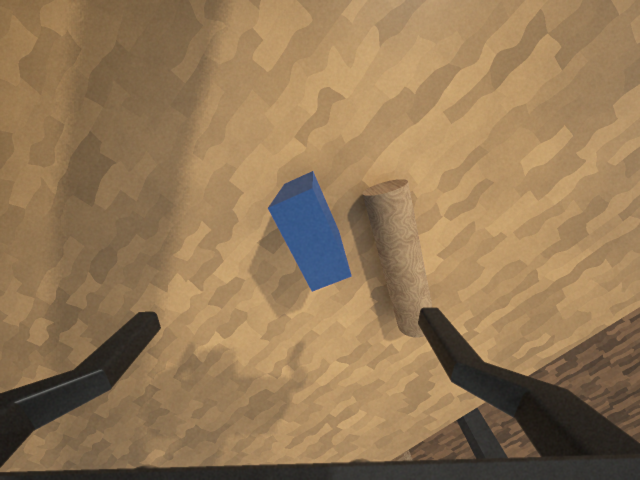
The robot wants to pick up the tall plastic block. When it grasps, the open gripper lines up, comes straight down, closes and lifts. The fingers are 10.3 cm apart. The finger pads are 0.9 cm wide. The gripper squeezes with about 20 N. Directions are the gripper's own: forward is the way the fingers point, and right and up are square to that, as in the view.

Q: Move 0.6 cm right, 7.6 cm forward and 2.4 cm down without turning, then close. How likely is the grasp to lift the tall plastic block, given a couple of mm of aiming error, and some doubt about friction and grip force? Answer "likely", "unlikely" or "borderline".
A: unlikely

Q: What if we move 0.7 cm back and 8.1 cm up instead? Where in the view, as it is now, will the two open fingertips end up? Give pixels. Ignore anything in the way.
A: (63, 72) and (475, 74)

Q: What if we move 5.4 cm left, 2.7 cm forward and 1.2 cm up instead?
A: (69, 264) and (289, 261)
